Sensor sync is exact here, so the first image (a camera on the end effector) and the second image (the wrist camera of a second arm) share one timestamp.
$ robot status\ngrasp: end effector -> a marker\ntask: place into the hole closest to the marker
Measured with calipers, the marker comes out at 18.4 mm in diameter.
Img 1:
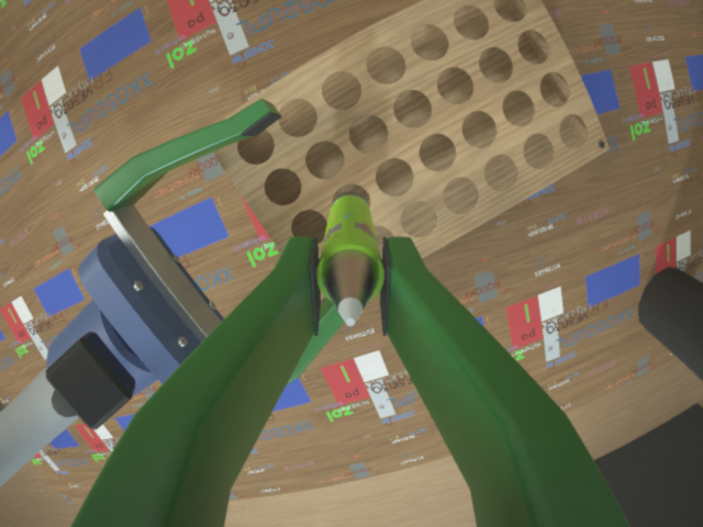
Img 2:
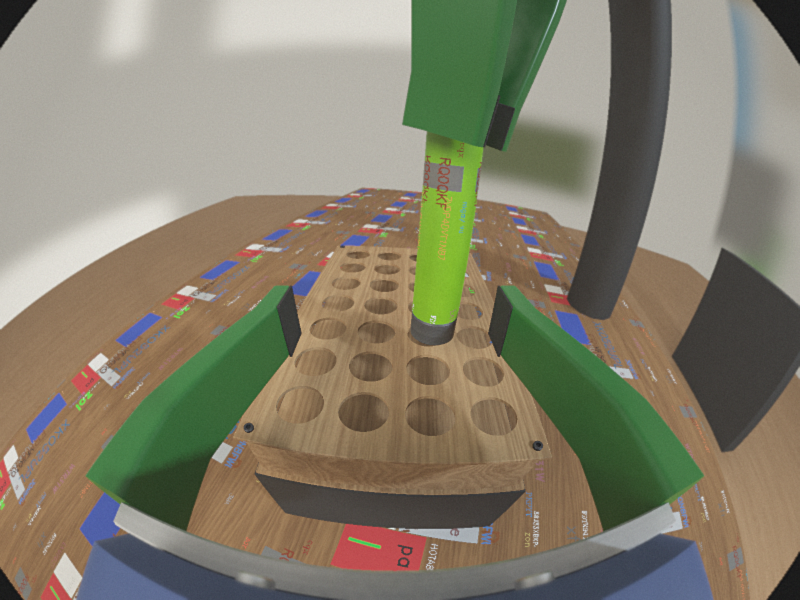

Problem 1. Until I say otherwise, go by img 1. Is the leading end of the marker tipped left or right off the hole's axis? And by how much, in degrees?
0°
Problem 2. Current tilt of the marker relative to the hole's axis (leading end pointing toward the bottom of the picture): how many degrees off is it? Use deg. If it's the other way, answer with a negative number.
0
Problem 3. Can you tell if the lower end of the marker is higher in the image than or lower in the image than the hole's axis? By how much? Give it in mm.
0.6 mm higher
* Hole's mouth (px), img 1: (351, 202)
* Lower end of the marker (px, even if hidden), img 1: (350, 209)
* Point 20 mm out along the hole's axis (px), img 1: (351, 210)
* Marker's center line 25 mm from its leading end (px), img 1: (350, 222)
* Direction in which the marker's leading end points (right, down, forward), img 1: [0.00, -0.36, 0.93]
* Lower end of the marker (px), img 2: (431, 333)
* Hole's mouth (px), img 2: (428, 369)
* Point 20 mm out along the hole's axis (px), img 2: (433, 335)
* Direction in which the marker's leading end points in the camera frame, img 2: [-0.05, 0.84, 0.54]
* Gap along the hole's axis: 21.2 mm
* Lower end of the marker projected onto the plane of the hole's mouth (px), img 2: (426, 369)
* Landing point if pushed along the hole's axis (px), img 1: (350, 201)
